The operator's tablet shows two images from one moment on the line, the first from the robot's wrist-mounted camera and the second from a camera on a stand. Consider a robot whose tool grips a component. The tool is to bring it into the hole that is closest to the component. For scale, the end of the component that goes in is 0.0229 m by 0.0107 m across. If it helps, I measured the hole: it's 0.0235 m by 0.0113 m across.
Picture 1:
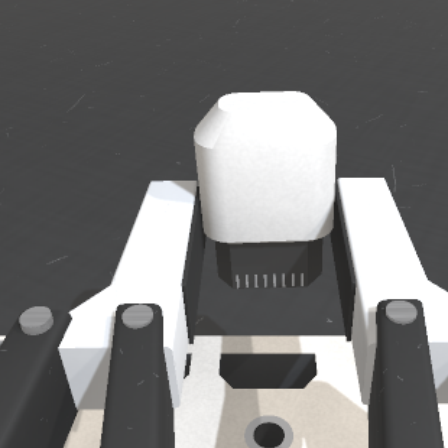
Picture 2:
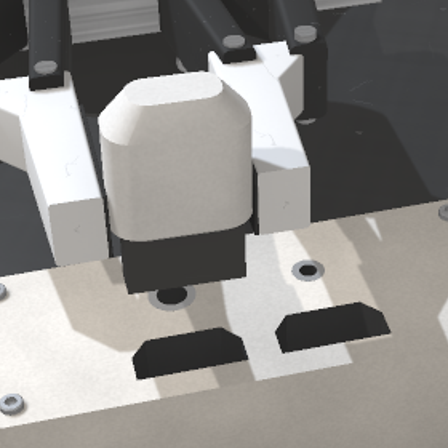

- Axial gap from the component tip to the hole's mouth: 26.2 mm
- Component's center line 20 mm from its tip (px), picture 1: x=267, y=196
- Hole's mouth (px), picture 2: x=188, y=351
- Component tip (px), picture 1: x=269, y=272
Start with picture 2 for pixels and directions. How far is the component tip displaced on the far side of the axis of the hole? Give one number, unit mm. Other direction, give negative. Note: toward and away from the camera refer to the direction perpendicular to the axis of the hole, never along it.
-4.4
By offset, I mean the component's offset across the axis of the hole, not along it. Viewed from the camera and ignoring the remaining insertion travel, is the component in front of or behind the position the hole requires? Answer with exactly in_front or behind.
in_front
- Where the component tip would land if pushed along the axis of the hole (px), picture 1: x=268, y=357
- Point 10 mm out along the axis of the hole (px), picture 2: x=184, y=316
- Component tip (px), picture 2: x=182, y=269
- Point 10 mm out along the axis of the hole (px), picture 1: x=268, y=340
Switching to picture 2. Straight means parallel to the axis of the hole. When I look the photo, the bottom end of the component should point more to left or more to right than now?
right
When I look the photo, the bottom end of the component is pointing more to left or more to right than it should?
left
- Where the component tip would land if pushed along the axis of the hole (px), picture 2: x=191, y=366
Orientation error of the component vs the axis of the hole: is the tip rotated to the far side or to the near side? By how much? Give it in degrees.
1.3 deg to the near side
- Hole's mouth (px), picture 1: x=268, y=370
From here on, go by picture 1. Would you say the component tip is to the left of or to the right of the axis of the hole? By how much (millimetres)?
0.1 mm right
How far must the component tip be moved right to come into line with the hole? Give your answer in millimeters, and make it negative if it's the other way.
-0.1
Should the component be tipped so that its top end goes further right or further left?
right
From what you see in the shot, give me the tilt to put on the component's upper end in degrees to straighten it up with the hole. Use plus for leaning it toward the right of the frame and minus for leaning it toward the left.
2.1°
